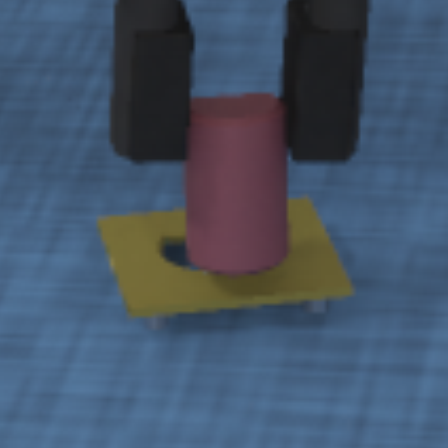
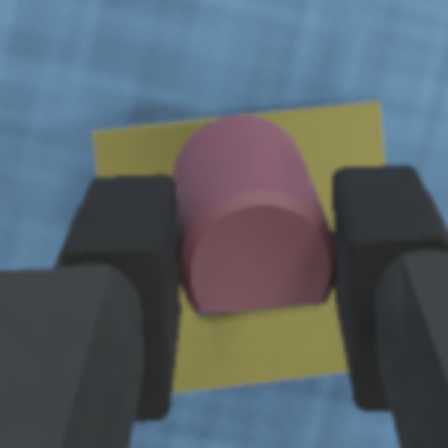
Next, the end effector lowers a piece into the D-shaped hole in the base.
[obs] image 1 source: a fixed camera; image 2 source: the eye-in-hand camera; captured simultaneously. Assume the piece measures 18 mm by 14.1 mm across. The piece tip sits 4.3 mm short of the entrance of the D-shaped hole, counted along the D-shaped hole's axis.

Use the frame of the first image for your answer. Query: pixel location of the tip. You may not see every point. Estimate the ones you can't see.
(238, 258)
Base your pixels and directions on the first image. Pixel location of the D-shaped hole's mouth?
(217, 245)
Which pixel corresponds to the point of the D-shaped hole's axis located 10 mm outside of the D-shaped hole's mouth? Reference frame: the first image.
(216, 195)
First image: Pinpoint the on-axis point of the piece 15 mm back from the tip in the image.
(235, 179)
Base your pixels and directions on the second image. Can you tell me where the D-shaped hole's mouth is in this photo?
(253, 270)
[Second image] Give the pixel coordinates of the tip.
(238, 176)
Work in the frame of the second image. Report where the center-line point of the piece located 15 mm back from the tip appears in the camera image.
(248, 220)
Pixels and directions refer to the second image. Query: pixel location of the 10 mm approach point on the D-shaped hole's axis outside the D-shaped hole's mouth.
(259, 298)
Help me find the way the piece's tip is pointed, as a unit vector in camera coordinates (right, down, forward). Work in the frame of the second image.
[-0.10, -0.14, 0.99]
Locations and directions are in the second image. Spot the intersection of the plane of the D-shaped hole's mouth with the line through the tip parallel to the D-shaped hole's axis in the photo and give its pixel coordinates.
(236, 166)
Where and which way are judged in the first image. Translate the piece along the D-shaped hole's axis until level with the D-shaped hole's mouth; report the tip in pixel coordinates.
(238, 280)
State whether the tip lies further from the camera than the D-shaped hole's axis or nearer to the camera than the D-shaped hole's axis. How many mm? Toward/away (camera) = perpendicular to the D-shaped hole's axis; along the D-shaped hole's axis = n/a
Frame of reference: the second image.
14.9 mm nearer
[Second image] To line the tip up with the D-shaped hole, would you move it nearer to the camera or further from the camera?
Further
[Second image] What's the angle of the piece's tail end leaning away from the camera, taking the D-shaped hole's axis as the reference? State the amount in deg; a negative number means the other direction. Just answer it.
4
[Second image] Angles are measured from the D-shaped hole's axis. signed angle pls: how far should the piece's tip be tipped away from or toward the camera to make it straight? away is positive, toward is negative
+4°
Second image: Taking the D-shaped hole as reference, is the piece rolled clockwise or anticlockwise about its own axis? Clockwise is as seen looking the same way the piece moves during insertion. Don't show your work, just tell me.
Clockwise
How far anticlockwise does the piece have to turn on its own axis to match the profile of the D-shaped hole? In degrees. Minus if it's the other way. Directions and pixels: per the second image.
3
